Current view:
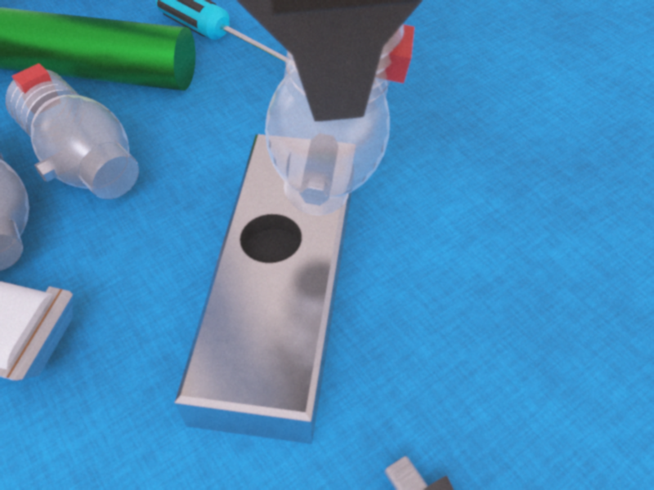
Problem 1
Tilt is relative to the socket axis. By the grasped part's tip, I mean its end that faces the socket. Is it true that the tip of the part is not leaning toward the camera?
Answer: Yes
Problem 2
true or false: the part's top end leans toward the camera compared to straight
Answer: true
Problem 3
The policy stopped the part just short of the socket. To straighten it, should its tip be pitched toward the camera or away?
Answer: Its tip should be pitched toward the camera.
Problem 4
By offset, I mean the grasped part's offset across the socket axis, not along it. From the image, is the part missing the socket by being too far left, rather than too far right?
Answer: No
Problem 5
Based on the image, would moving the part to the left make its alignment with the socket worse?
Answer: No
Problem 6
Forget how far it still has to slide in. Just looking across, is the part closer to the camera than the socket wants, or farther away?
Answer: closer
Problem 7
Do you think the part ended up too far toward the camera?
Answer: Yes
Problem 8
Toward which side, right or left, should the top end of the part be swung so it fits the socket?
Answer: left
